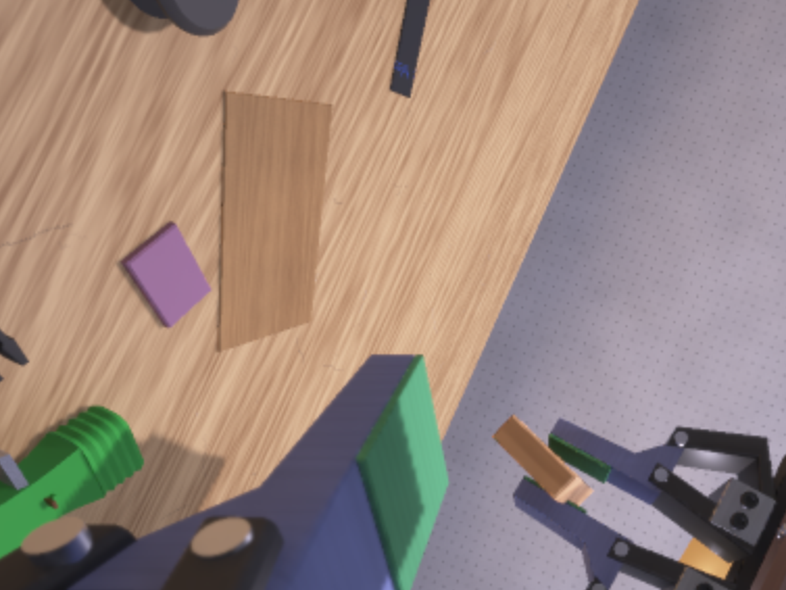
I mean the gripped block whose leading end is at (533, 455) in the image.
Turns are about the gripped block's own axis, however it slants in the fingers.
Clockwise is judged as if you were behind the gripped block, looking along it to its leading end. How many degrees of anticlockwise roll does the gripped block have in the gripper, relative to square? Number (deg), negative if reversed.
16

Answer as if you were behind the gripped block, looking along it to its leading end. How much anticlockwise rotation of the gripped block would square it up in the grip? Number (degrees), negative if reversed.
-16
